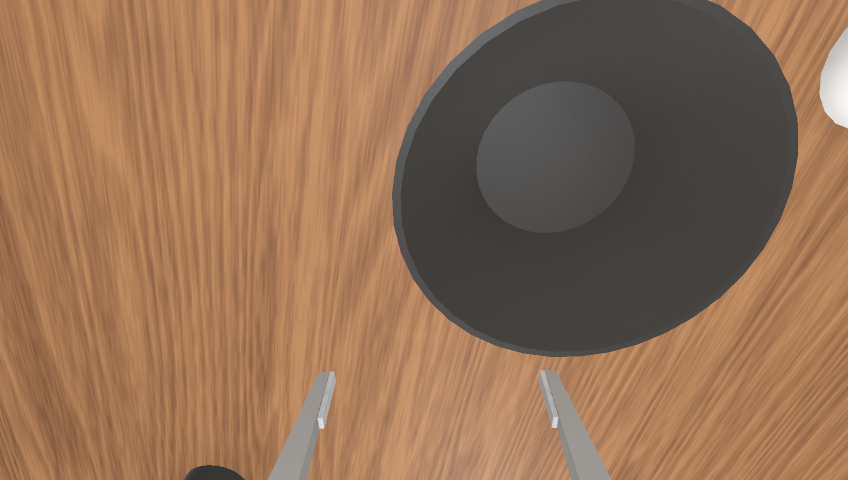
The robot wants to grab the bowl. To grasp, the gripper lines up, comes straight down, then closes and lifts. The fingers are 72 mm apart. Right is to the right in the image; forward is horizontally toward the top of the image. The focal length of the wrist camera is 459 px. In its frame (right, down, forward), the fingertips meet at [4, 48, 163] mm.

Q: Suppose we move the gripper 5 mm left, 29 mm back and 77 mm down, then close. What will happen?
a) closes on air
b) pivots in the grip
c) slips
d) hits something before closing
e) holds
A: d
